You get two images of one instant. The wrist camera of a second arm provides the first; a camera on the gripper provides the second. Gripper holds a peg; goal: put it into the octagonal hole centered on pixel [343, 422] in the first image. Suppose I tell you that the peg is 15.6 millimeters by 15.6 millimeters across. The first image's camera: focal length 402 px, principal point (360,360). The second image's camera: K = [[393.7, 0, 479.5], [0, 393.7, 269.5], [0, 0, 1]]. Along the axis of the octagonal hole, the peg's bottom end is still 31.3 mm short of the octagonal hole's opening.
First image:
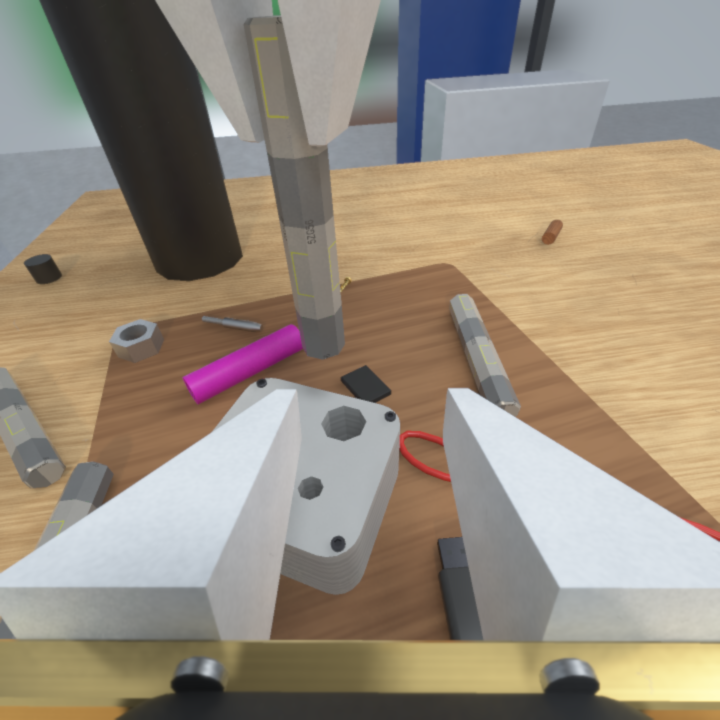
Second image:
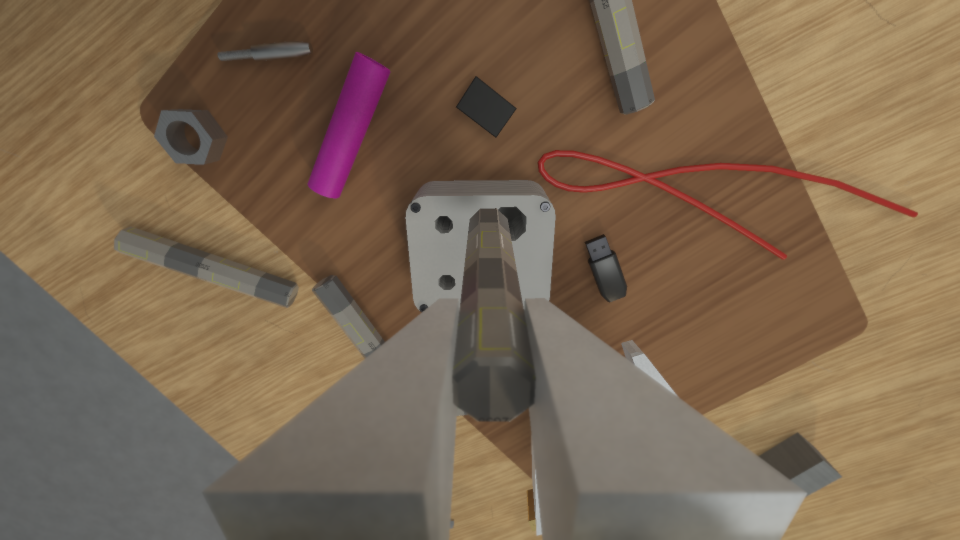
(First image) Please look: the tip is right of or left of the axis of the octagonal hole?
Left

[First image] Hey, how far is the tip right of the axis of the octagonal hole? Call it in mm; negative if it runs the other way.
-4

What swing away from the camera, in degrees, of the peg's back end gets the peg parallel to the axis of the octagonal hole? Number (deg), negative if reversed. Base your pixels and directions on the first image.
0

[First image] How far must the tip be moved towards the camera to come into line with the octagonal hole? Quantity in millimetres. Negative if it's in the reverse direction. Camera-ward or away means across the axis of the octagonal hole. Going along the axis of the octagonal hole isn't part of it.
13

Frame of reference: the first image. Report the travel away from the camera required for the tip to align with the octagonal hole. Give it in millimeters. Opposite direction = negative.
-13

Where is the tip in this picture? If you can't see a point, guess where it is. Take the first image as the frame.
(323,347)

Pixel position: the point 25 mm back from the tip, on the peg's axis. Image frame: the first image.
(316,293)

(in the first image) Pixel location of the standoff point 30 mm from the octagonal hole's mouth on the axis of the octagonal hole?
(338,371)

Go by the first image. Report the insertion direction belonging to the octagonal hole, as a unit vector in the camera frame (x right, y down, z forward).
[0.04, 0.74, 0.67]

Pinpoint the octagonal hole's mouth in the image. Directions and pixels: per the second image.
(508,224)

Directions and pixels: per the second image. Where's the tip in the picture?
(488,225)

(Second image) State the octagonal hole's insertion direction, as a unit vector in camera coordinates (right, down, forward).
[0.01, -0.42, 0.91]

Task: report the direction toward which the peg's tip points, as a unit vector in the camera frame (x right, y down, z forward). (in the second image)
[0.01, -0.42, 0.91]

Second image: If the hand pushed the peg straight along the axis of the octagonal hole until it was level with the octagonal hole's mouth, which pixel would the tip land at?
(487,205)

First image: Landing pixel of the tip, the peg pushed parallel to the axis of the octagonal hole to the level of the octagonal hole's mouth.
(331,400)

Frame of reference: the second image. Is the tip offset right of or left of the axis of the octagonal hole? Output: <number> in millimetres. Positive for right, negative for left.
-9

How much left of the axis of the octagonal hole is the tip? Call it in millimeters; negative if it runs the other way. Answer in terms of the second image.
9

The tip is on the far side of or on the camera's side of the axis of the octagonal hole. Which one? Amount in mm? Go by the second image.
11 mm to the camera's side
